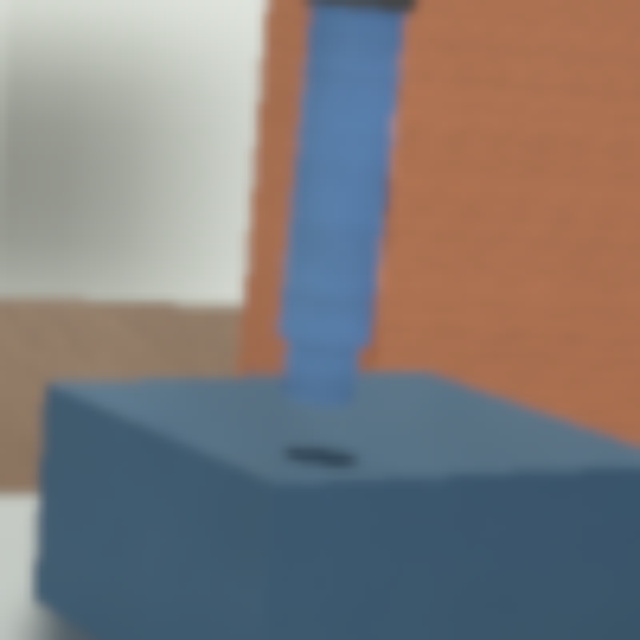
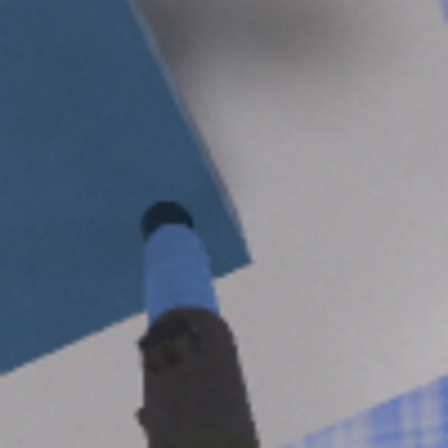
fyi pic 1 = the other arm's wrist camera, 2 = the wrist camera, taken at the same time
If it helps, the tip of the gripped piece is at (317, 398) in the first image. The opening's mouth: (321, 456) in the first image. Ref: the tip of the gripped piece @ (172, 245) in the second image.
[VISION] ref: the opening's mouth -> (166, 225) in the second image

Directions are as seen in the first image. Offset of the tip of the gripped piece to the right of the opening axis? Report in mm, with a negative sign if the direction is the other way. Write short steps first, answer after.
Tip at (317, 398), opening at (321, 456)
Gap along the axis ≈ 6.3 mm
Pushed straight in, it lands at (312, 457)
Its miss has a component of 8.5 px to the left
Scale that way ≈ 9.68 px/mm
Offset = 8.5 / 9.68 = 0.9 mm
=> -0.9

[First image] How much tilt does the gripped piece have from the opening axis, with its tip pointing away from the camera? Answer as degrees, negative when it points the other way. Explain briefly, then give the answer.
If it were straight, the gripped piece would be seen about 79° from end-on
It's seen about 79° from end-on
Its tail end leans 79 - 79 = 0°
=> 0

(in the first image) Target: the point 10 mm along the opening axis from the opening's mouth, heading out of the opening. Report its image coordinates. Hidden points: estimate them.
(329, 362)

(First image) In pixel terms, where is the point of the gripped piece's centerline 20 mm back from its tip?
(338, 206)

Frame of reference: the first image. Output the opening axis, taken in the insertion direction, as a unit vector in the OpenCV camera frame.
[-0.05, 0.94, 0.34]

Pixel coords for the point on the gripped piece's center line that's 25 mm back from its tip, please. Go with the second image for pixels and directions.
(181, 304)

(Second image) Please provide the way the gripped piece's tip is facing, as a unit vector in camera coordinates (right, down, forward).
[-0.05, -0.37, 0.93]

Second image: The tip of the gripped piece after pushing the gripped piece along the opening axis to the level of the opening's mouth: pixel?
(171, 231)
